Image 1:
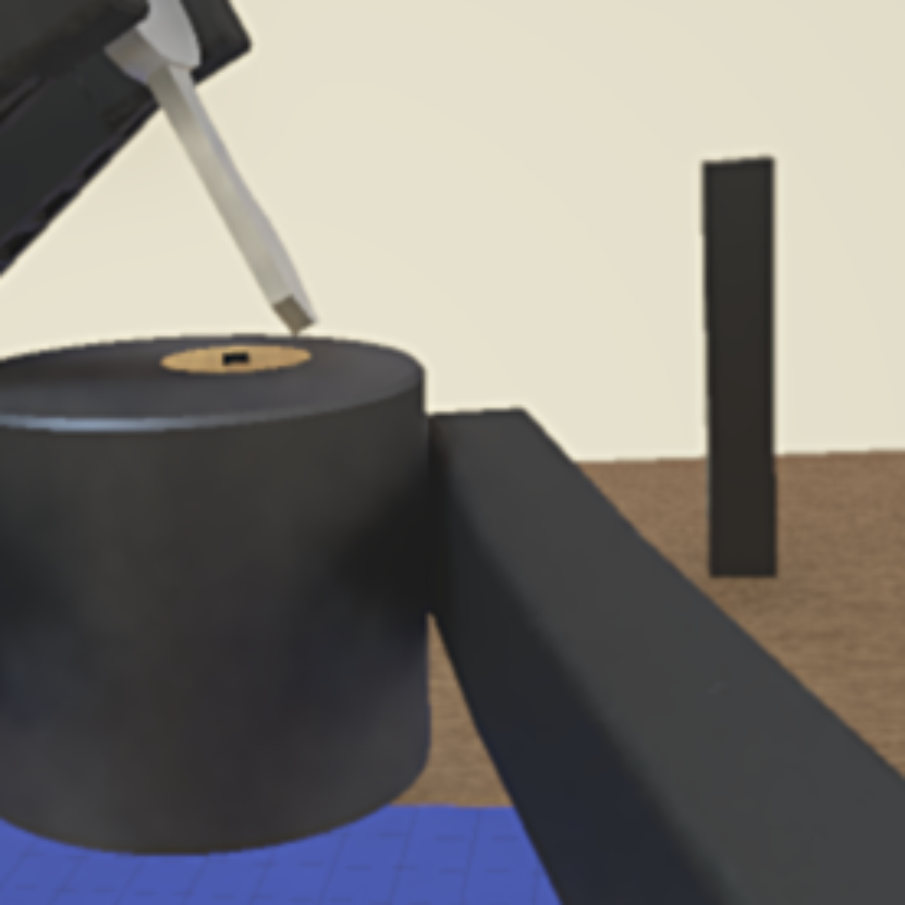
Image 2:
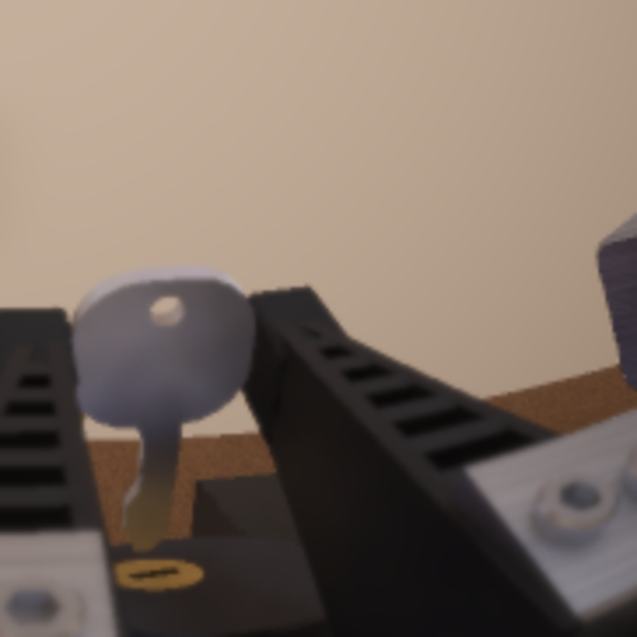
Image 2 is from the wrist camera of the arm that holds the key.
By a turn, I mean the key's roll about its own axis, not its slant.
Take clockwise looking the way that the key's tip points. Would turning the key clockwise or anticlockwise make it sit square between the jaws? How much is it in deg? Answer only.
0°
